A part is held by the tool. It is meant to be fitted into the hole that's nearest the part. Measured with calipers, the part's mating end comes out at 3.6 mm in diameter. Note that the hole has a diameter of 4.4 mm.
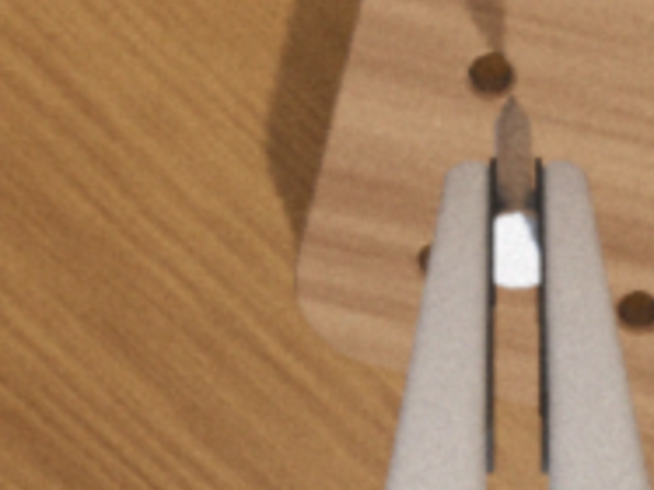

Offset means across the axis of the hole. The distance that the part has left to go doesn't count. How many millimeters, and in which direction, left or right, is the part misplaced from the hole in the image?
2.2 mm, right
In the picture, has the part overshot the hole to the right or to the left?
It has overshot to the right.
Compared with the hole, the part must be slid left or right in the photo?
Left
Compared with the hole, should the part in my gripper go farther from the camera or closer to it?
It should go closer to the camera.
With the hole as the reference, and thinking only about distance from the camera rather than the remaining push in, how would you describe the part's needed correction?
Closer to the camera
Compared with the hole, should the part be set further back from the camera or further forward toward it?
Further forward
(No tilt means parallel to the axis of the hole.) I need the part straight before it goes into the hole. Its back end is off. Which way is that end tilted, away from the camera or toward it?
Away from the camera.
